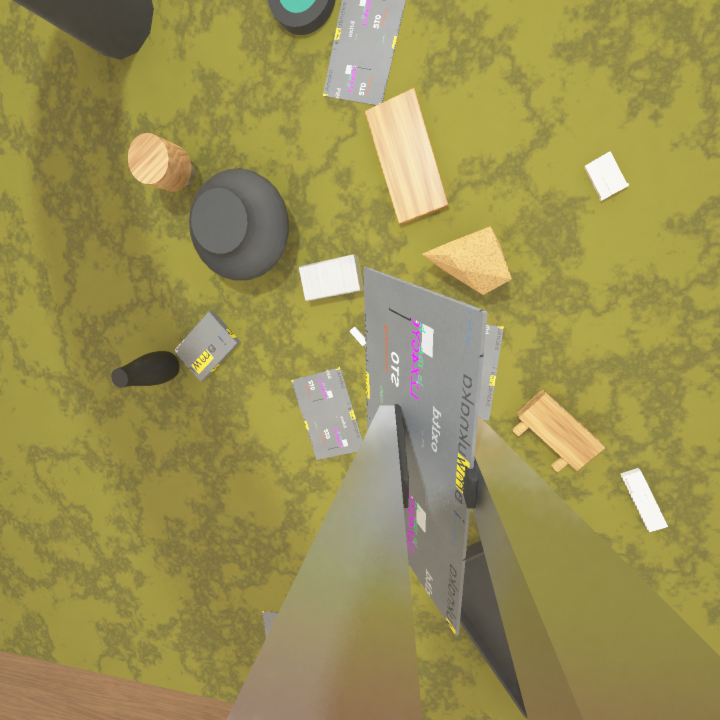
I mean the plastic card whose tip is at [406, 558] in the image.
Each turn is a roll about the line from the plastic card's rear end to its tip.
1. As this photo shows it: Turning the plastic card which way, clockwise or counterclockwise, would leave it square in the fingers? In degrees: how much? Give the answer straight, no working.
25° clockwise
